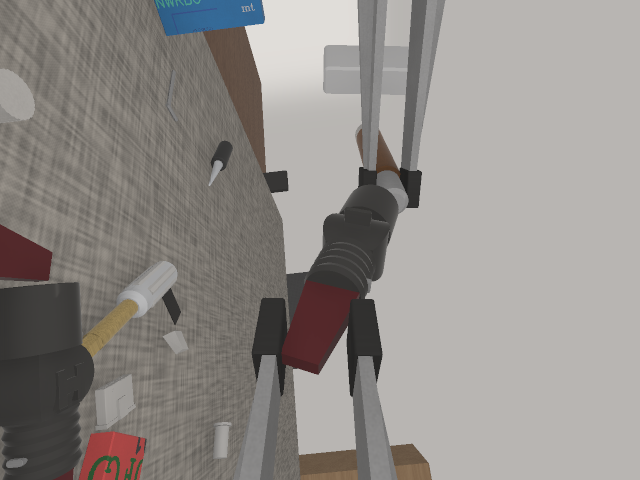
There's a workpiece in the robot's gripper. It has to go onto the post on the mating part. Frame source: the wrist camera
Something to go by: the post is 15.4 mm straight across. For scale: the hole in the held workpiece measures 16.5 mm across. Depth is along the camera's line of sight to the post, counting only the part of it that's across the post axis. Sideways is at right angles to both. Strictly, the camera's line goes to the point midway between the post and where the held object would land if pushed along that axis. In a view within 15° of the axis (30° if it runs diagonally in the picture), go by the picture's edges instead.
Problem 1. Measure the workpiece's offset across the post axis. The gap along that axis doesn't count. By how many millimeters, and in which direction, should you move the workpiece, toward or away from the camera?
4.9 mm away from the camera
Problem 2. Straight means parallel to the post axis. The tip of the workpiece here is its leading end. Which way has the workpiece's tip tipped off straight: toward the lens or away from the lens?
Away from the lens, by 7.1°.
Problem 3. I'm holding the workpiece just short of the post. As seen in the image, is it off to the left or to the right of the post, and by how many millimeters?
To the left, 10.1 mm
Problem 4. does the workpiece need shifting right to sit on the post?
yes
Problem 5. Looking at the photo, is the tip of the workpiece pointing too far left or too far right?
It's pointing too far right.
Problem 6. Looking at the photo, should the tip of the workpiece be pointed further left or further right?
It should be pointed further left.
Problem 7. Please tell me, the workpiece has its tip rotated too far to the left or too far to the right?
Too far to the right.
